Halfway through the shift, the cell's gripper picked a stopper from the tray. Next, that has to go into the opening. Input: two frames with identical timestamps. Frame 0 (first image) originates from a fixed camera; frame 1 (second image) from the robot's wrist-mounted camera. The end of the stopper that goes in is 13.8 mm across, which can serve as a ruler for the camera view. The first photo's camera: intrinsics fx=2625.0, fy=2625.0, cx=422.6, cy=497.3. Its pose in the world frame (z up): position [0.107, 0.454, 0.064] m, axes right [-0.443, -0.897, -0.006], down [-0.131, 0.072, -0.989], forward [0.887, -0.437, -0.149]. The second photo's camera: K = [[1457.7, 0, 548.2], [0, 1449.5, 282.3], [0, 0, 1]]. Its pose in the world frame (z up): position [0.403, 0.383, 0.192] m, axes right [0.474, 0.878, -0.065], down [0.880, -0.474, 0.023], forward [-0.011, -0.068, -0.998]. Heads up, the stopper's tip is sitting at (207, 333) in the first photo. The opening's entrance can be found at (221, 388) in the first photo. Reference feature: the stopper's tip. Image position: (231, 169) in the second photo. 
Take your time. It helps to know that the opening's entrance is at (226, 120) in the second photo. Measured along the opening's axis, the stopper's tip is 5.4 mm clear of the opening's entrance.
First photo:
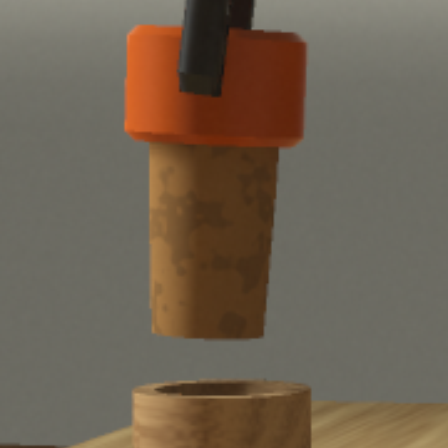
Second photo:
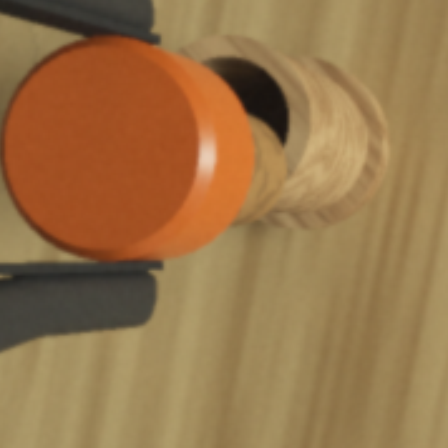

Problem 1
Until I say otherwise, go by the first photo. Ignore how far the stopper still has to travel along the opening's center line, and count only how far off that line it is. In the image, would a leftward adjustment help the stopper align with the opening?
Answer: No

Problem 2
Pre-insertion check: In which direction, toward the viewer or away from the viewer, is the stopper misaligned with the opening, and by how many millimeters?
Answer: Away from the viewer, 5.9 mm

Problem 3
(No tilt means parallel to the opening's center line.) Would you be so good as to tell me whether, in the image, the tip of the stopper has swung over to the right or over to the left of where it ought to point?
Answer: It has swung 3° over to the left.

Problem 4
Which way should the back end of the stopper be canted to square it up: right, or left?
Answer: It should be canted left.
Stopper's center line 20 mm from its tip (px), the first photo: (213, 149)
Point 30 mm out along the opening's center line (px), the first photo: (216, 106)
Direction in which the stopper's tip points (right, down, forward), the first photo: [-0.05, 0.99, 0.15]
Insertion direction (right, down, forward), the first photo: [0.01, 0.99, 0.15]
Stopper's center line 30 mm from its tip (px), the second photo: (115, 150)
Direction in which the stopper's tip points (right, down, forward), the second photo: [0.12, -0.02, 0.99]
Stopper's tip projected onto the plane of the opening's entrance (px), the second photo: (244, 172)
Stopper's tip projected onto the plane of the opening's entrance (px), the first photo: (208, 383)

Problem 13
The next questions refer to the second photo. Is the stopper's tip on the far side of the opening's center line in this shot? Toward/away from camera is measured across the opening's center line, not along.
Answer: No

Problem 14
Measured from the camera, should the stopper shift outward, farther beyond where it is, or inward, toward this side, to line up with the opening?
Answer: Outward
